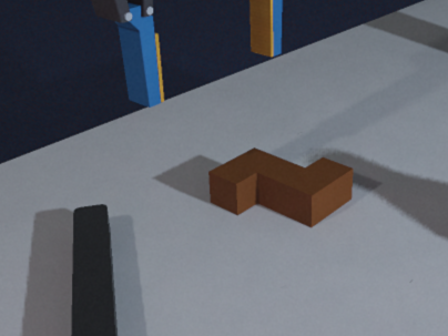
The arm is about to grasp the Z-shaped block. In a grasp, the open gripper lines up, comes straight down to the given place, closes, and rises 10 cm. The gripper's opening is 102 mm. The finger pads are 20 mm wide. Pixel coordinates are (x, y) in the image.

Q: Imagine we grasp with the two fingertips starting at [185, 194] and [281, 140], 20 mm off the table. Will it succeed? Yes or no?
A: Yes
